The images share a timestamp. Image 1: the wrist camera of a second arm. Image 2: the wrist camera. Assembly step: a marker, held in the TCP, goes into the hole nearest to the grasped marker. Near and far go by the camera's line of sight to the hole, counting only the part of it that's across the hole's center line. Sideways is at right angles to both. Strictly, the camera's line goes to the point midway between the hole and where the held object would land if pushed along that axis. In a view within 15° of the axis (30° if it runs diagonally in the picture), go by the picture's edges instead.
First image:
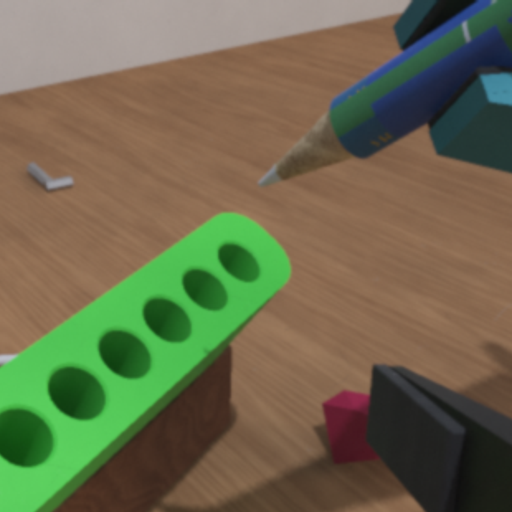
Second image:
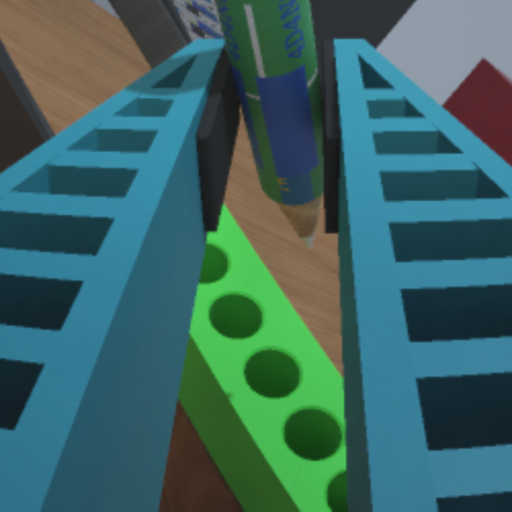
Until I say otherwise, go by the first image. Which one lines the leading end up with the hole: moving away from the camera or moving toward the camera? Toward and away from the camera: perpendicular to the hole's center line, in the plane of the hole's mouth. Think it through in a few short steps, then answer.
The first image: leading end at [260, 184], hole at [168, 318]
The second image: leading end at [309, 245], hole at [272, 372]
Let g be the gap along the axis, d the offset away from the first image's camera, and s the offset to the right in the first image
s ≈ -2.4 mm
In the first image it looks 34.8 mm out along the axis: 0.73 g + 0.68 d + 0.01 s = 34.8
In the second image it looks 27.7 mm out along the axis: 0.48 g - 0.49 d - 0.73 s = 27.7
Solving: g = 50.7 mm, d = -3.3 mm
Answer: Away
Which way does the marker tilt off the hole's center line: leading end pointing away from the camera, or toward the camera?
Away
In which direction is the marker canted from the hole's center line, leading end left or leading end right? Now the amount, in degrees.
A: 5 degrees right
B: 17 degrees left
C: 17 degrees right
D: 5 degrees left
B
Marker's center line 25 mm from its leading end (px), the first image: [353, 126]
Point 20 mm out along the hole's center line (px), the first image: [205, 271]
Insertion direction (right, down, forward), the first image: [-0.42, 0.51, 0.76]
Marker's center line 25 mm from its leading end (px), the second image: [295, 175]
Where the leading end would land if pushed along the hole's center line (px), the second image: [271, 359]
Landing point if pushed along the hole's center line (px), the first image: [156, 319]
